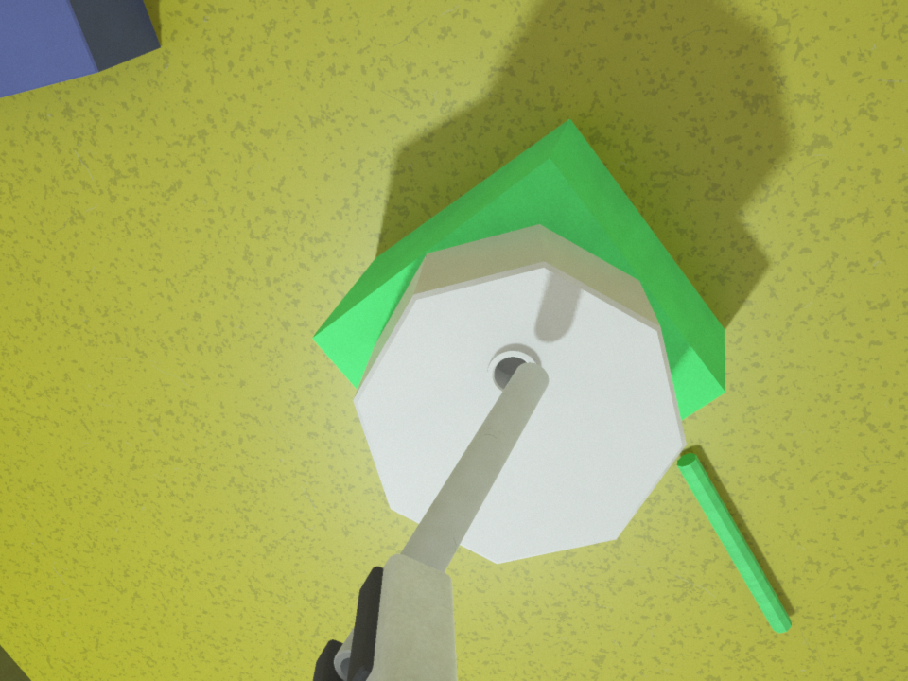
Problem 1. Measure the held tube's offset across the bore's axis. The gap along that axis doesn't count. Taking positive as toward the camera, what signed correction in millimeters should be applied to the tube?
-2.5 mm
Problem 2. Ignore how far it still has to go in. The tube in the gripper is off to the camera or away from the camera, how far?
To the camera, 2.5 mm.
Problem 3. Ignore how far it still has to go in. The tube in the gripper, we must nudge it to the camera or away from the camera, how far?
Away from the camera, 2.5 mm.
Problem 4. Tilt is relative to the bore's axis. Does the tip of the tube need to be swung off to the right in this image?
No.
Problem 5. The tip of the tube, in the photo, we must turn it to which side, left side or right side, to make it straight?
left
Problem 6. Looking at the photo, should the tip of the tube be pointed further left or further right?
It should be pointed further left.
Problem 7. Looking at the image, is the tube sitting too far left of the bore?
No
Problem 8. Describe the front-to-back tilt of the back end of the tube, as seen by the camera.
Leaning away from the camera
